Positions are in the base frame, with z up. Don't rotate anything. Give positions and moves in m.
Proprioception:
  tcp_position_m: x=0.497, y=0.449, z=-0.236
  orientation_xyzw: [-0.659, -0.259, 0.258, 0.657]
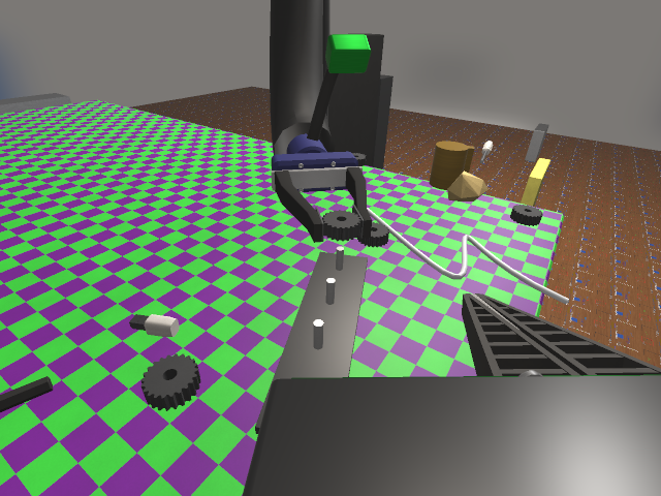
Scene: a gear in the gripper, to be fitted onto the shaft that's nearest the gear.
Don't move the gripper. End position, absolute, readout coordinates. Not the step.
x=0.497, y=0.449, z=-0.236
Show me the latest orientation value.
[-0.659, -0.259, 0.258, 0.657]
